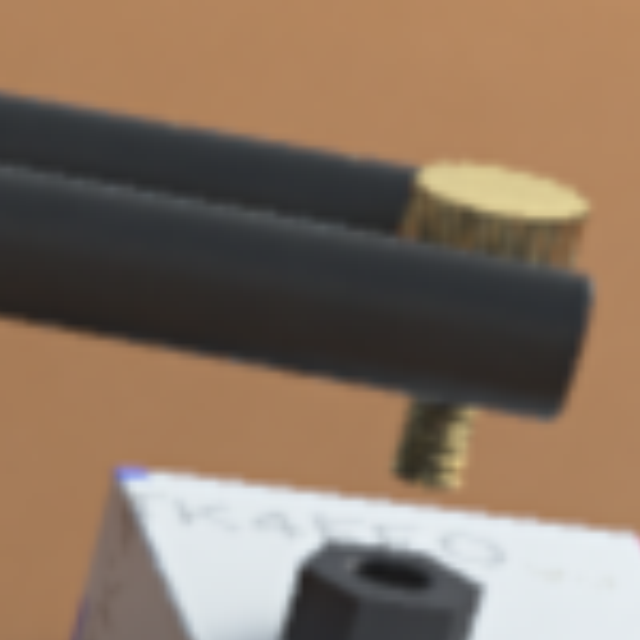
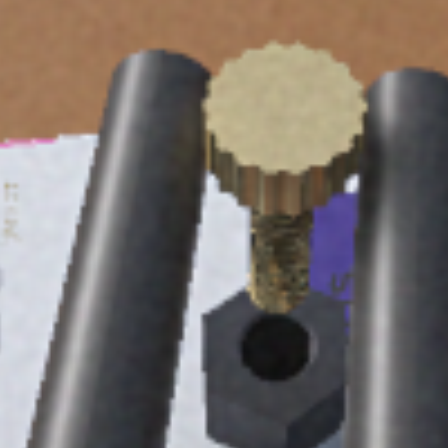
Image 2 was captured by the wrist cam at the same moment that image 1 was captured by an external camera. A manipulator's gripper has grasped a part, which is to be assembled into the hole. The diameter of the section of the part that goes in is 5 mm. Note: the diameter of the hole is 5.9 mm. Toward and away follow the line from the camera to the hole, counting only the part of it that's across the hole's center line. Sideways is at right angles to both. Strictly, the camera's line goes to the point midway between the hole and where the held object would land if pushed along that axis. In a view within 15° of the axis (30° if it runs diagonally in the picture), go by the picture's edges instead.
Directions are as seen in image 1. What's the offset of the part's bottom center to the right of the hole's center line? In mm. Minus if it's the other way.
+0.2

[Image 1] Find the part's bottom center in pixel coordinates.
(422, 477)

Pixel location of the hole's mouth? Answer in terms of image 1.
(392, 573)

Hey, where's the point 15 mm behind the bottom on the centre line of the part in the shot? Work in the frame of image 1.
(477, 280)

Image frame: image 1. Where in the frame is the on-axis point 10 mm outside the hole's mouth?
(428, 445)

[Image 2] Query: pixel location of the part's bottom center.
(278, 286)

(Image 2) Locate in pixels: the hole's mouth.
(277, 345)

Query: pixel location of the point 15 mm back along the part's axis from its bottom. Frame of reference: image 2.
(283, 164)

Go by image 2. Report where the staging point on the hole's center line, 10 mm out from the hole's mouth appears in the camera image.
(279, 270)

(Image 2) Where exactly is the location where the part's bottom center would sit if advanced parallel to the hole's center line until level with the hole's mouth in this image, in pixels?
(276, 342)

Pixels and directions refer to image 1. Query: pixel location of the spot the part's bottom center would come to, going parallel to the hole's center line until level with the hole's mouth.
(395, 574)

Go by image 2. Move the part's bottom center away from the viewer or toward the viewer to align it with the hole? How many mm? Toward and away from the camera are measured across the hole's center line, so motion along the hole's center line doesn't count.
toward, 0.2 mm
